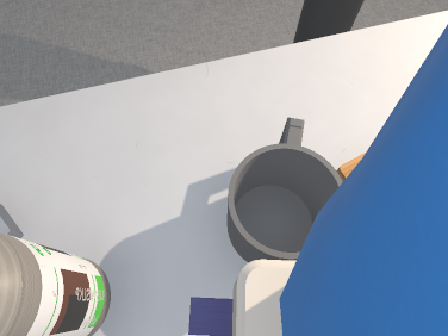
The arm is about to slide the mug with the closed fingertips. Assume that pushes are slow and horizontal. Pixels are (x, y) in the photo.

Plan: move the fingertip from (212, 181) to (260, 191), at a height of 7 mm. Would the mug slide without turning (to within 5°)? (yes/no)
no
